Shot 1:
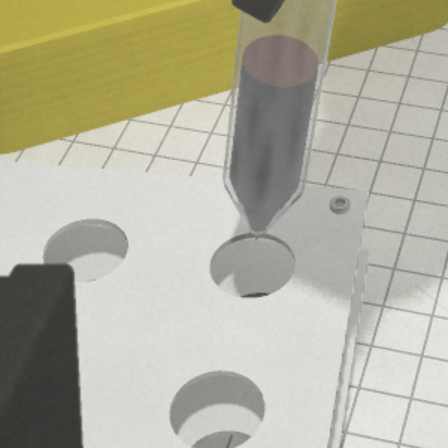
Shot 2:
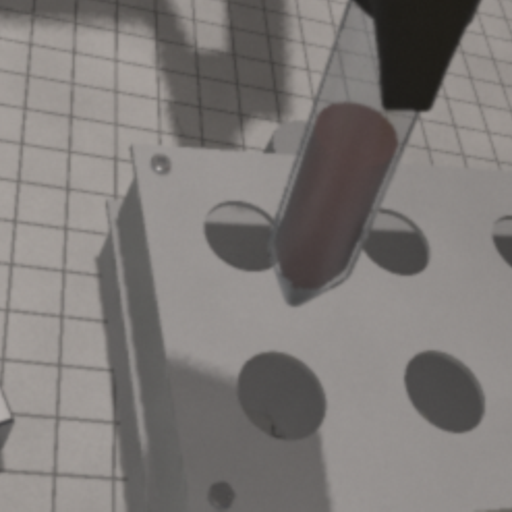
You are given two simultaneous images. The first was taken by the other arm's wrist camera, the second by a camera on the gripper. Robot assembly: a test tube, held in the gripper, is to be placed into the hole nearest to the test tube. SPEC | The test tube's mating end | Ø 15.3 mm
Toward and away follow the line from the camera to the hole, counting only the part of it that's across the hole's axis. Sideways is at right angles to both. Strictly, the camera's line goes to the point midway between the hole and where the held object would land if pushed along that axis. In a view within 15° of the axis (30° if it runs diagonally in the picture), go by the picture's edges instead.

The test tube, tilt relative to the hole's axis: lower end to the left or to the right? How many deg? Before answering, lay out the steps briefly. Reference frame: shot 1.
Lower end at (257, 228)
50 mm back along its center line: (284, 31)
If it were straight, that would be at (239, 21)
The difference has a component of 43.7 px to the right
At about 6.03 px/mm, that's 43.7 / 6.03 = 7.2 mm
Its top leans asin(7.2 / 50) = 8° that way, so its lower end points to the left
Final answer: 8° left
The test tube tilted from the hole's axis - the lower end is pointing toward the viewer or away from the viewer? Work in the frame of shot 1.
away
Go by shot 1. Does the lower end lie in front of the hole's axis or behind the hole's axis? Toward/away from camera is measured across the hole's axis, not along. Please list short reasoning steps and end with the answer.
Shot 1: lower end at (257, 228), hole at (252, 264)
Shot 2: lower end at (293, 297), hole at (282, 394)
Let g be the gap along the axis, d the offset away from shot 1's camera, and s the offset to the right in shot 1
s ≈ 1.6 mm
In shot 1 it looks 6.7 mm out along the axis: 0.66 g + 0.75 d = 6.7
In shot 2 it looks 14.2 mm out along the axis: 0.6 g - 0.42 d - 0.68 s = 14.2
Solving: g = 19.6 mm, d = -8.3 mm
Final answer: in front
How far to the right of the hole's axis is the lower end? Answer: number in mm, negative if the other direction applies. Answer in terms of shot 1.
1.6
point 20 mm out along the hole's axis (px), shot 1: (246, 195)
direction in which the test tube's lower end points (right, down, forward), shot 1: [-0.13, 0.75, 0.65]
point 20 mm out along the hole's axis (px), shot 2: (323, 335)
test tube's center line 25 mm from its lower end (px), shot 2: (327, 209)
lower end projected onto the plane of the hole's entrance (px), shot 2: (255, 356)
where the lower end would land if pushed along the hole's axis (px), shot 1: (263, 295)
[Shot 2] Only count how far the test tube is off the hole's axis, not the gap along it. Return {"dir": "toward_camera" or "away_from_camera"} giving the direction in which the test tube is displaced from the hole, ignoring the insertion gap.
{"dir": "away_from_camera"}
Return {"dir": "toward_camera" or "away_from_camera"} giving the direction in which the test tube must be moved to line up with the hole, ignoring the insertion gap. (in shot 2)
{"dir": "toward_camera"}
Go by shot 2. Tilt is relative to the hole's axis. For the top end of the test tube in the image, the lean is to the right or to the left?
left
